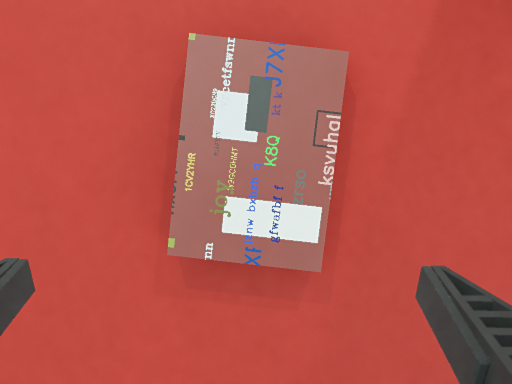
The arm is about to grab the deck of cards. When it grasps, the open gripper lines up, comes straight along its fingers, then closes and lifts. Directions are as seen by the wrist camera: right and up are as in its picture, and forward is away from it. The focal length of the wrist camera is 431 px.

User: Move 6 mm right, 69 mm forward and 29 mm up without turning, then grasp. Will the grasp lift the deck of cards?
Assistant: No.

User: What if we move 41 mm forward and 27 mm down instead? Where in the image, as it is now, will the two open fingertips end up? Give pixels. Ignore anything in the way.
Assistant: [94, 329] and [372, 334]

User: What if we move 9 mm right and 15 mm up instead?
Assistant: [67, 214] and [451, 220]

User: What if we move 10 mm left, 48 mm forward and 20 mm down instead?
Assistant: [73, 303] and [340, 308]

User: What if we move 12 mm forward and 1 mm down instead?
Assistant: [55, 271] and [401, 277]

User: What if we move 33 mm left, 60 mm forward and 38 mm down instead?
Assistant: [29, 342] and [275, 347]
